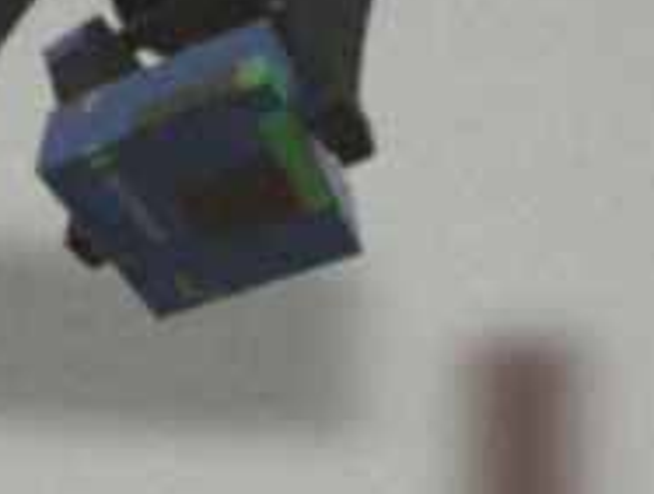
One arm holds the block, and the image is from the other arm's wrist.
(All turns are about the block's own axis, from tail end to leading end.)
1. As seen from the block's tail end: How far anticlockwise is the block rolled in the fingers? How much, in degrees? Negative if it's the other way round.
8
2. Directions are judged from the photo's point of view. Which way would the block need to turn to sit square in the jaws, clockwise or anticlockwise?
anticlockwise
